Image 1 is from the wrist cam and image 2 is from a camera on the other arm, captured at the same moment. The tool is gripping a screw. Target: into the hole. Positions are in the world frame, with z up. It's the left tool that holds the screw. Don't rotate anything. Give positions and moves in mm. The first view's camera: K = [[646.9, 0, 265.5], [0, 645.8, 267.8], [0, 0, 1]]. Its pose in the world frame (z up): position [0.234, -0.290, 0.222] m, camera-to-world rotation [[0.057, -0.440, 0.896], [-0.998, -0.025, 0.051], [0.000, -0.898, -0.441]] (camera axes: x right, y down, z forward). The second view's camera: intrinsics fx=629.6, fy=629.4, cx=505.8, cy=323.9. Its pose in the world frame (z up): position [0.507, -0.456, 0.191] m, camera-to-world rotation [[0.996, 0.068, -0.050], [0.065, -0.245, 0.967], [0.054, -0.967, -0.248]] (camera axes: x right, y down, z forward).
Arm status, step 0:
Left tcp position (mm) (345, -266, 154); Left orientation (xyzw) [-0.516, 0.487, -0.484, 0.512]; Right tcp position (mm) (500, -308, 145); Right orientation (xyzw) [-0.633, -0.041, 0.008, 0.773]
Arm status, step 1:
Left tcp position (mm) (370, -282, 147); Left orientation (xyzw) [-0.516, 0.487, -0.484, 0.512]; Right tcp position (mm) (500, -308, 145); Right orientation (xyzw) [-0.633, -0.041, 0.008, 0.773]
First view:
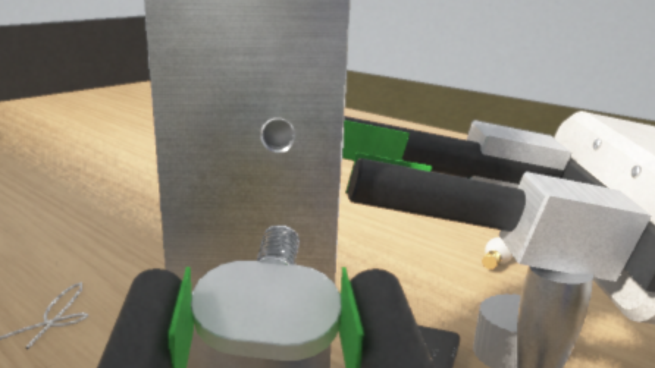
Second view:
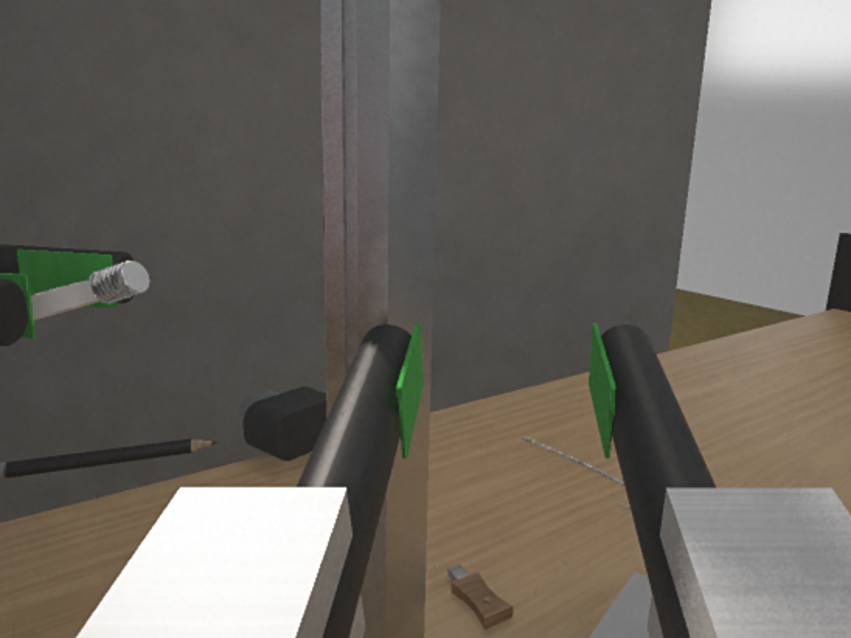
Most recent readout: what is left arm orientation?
[-0.516, 0.487, -0.484, 0.512]
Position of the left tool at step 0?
(345, -266, 154)
